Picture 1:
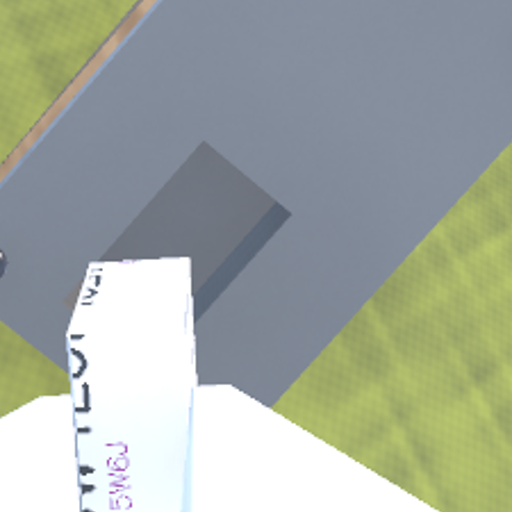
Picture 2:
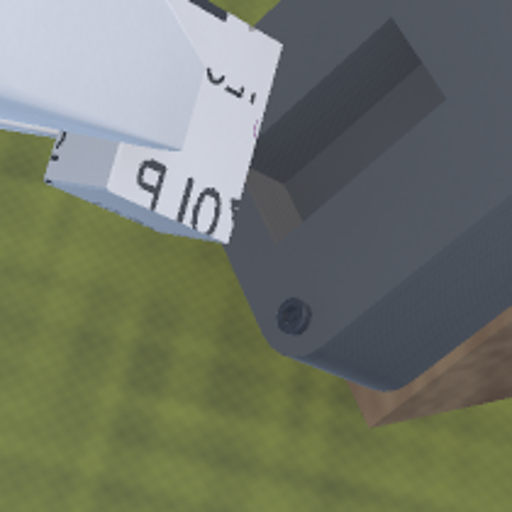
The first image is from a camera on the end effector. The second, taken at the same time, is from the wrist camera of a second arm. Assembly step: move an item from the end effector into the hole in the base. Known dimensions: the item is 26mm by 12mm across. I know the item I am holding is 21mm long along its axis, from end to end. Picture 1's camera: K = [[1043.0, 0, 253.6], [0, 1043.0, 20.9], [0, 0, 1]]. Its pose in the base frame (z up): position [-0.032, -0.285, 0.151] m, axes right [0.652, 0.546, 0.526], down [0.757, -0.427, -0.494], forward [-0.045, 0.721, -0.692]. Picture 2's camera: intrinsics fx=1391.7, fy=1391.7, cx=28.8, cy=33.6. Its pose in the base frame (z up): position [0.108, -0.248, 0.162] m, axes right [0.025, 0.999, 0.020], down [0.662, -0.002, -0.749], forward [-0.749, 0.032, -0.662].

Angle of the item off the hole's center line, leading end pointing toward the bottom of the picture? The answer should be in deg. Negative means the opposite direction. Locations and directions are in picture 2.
0
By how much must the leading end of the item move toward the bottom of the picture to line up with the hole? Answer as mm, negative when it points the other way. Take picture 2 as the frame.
-7.8
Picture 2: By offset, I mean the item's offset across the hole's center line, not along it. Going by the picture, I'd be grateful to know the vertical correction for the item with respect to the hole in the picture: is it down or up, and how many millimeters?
Up, 7.8 mm
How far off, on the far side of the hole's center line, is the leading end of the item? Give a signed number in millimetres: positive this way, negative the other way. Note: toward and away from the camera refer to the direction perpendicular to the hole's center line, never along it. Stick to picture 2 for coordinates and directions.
1.3
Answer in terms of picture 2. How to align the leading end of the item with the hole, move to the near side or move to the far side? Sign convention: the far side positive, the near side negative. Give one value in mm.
-1.3
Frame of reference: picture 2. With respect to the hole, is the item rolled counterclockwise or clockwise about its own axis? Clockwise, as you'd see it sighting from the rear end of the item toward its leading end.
Counterclockwise
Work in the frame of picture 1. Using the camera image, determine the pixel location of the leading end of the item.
[146, 360]
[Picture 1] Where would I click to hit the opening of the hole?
[176, 258]
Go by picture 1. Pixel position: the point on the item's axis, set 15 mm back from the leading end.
[138, 422]
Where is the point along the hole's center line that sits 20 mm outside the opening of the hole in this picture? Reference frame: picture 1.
[170, 317]
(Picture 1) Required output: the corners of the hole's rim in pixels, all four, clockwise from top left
[203, 140], [292, 214], [150, 373], [61, 302]
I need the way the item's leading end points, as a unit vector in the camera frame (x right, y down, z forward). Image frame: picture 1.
[-0.04, -0.12, 0.99]
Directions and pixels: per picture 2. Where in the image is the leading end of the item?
[222, 140]
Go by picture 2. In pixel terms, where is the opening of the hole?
[333, 131]
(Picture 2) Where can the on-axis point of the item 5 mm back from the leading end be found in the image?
[196, 127]
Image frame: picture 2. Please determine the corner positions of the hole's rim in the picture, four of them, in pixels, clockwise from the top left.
[233, 159], [391, 16], [446, 98], [275, 245]
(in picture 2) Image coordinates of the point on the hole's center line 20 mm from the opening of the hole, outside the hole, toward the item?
[236, 77]
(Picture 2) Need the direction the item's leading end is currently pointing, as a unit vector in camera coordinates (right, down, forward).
[0.73, 0.37, 0.57]
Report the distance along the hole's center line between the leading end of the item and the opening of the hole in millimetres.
15.9 mm
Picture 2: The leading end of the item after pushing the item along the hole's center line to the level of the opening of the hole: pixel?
[299, 179]
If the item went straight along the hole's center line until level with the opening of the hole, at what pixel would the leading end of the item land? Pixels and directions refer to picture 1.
[153, 309]
